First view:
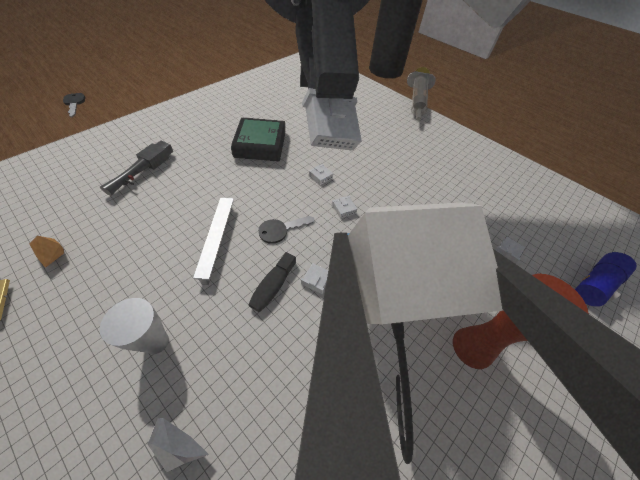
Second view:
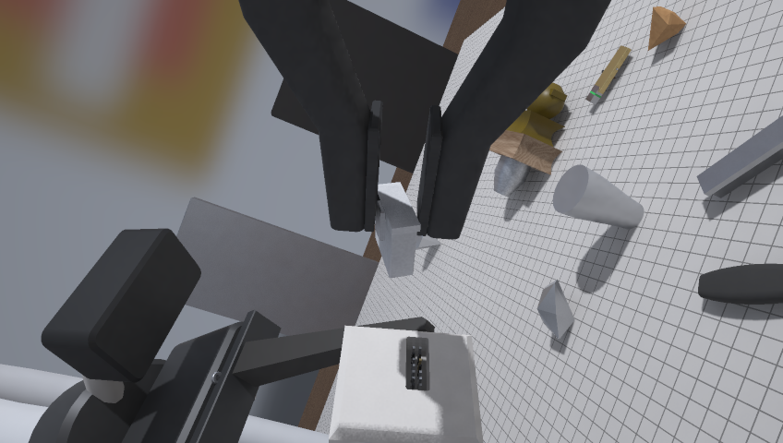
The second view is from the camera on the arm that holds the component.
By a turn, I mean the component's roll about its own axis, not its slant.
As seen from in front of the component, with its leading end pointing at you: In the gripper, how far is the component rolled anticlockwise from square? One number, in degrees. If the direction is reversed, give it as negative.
-17

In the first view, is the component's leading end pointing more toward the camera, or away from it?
toward
